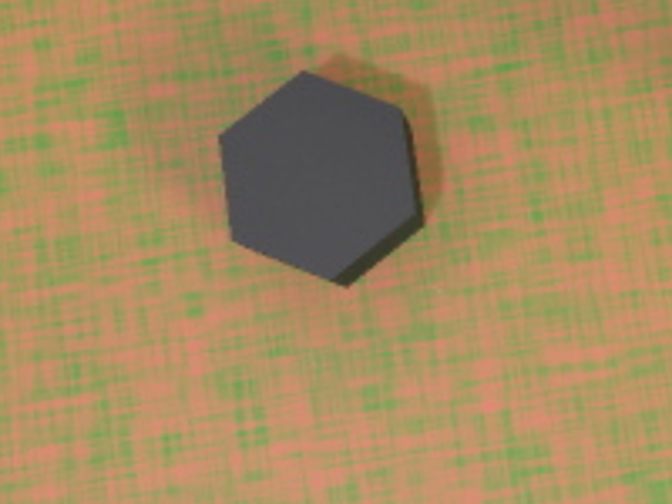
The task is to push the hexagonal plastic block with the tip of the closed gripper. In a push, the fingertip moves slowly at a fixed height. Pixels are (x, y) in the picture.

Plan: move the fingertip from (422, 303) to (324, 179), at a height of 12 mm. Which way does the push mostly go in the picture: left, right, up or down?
up

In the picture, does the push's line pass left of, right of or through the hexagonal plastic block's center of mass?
Through it

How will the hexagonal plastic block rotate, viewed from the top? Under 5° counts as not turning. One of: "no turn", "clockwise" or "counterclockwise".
no turn
